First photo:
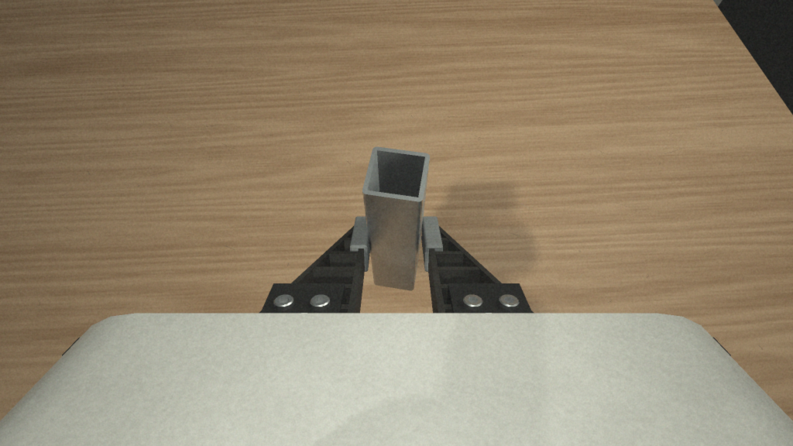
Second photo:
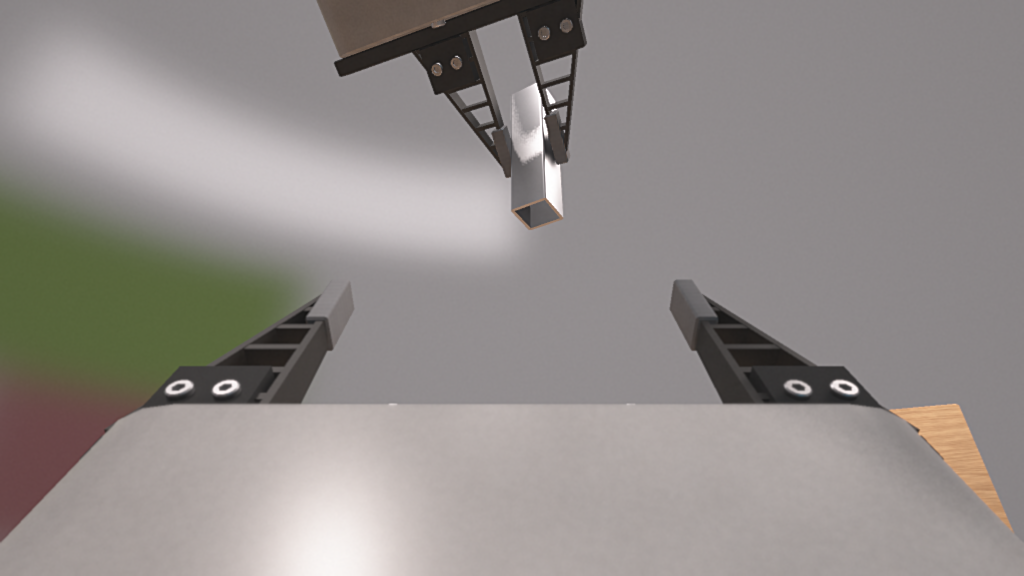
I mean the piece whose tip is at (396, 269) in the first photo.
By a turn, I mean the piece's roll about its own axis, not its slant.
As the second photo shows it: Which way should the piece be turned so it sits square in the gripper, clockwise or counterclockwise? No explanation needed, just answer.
Clockwise

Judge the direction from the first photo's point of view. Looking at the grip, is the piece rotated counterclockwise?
No

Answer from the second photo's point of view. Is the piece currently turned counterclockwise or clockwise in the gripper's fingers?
Counterclockwise
